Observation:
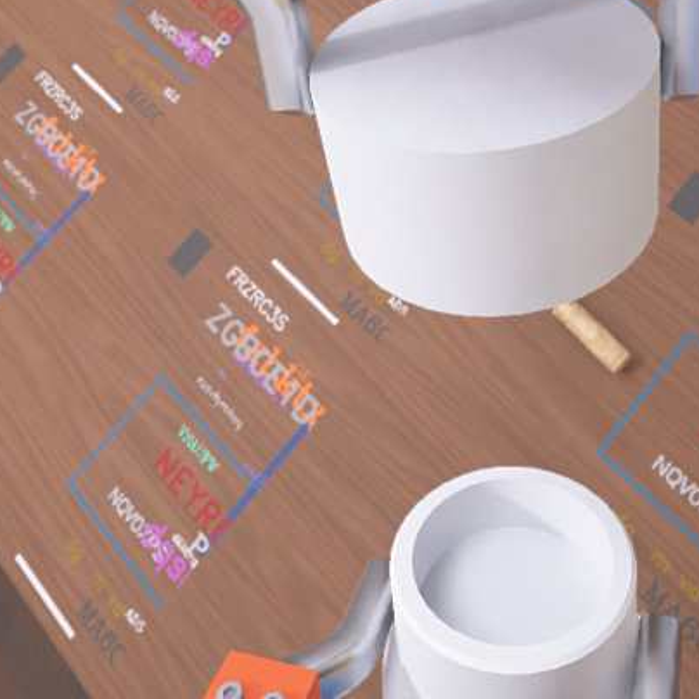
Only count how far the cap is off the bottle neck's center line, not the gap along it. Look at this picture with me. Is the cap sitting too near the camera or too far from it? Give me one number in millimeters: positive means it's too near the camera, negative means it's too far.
-4.9 mm
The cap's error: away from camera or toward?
Away from the camera.
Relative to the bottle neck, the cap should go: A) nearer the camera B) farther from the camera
A
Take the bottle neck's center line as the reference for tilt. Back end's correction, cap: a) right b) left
a
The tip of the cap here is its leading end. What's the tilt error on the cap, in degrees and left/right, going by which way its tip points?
3° right
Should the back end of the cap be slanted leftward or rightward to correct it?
It should be slanted rightward.
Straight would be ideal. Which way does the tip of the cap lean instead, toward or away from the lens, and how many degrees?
Away from the lens, 13°
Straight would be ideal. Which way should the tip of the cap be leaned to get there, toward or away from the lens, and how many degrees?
Toward the lens, 13°
